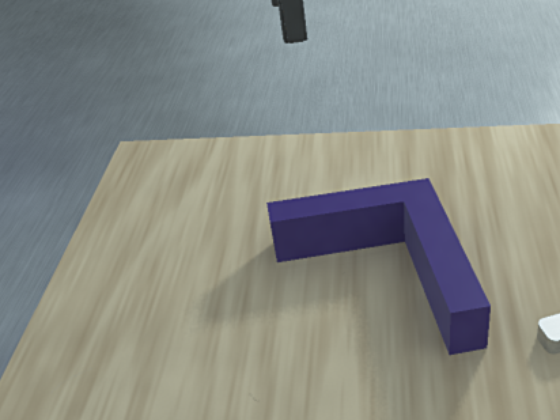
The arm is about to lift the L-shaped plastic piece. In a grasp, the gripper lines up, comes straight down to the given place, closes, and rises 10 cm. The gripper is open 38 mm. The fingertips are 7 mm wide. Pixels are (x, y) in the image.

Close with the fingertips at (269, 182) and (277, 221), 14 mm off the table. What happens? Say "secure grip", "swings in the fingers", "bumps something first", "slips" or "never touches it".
bumps something first
